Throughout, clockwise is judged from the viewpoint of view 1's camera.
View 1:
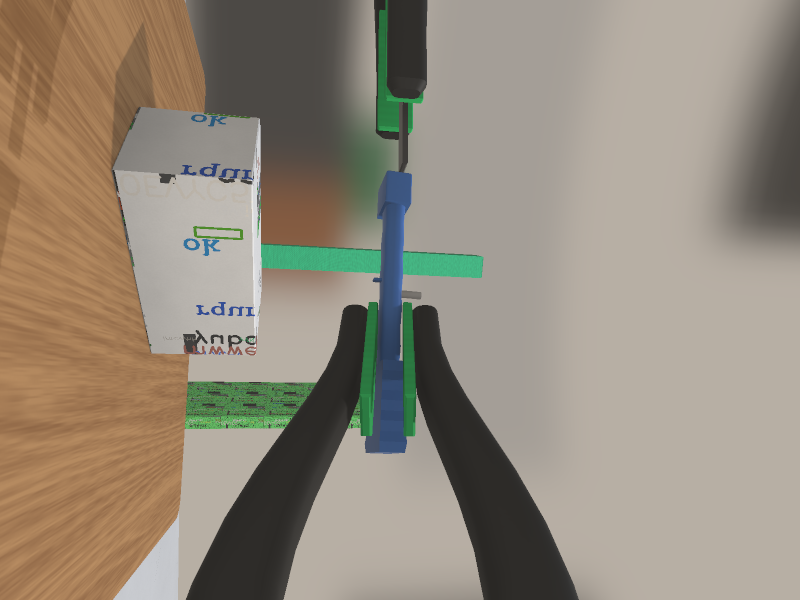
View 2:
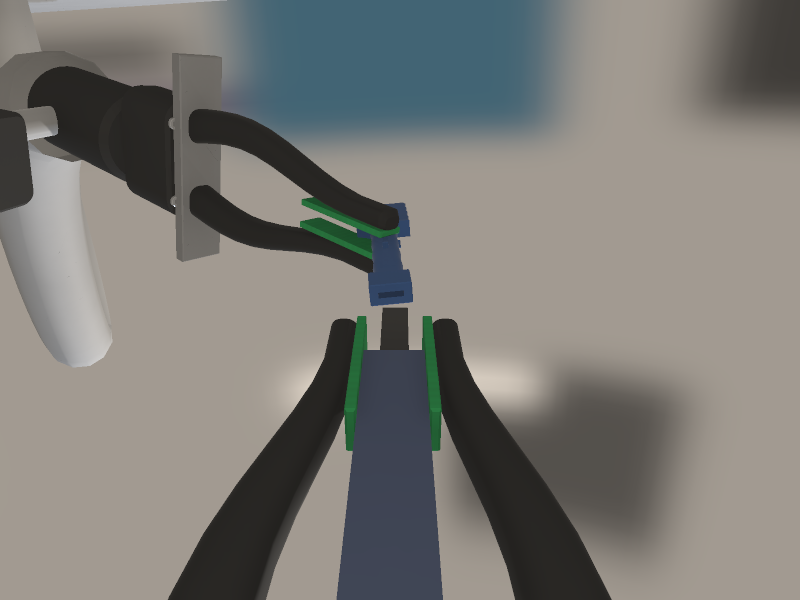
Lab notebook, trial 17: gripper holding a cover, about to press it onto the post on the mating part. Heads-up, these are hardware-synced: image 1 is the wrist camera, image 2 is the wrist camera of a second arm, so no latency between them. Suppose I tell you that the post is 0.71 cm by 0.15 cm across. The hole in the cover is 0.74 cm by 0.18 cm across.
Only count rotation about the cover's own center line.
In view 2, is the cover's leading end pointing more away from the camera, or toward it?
Toward

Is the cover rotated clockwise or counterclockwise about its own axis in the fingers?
Clockwise
